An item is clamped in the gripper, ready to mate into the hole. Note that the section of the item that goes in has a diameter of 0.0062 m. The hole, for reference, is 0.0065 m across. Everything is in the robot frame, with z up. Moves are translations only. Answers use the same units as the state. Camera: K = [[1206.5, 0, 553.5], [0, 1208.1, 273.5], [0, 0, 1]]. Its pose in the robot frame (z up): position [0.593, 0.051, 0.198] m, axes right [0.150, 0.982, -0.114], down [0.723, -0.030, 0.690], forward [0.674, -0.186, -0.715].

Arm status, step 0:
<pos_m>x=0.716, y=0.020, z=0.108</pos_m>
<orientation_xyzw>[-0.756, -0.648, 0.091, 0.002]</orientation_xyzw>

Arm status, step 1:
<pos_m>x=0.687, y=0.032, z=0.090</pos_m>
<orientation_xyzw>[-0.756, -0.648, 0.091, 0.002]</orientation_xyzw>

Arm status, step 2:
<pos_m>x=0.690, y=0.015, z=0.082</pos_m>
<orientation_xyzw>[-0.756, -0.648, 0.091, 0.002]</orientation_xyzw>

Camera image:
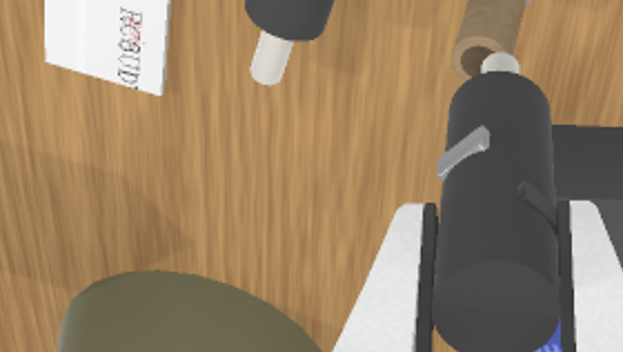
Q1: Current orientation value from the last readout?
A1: [-0.756, -0.648, 0.091, 0.002]
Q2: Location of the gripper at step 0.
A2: x=0.716, y=0.020, z=0.108
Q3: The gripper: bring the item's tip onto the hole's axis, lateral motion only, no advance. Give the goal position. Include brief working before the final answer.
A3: Now at x=0.690, y=0.015, z=0.082
Move by x=0.000, y=-0.003, z=0.000
x: 0.690 + 0.000 = 0.690
y: 0.015 - 0.003 = 0.012
z: 0.082 + 0.000 = 0.082
=> x=0.690, y=0.012, z=0.082
